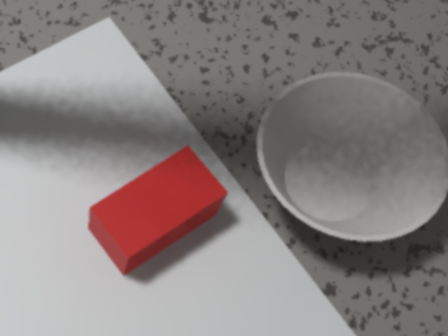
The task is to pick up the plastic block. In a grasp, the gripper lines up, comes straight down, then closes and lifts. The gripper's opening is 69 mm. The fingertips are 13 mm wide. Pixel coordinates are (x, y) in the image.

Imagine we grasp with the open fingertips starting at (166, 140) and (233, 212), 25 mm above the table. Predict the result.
It's held firmly, and lifts cleanly.
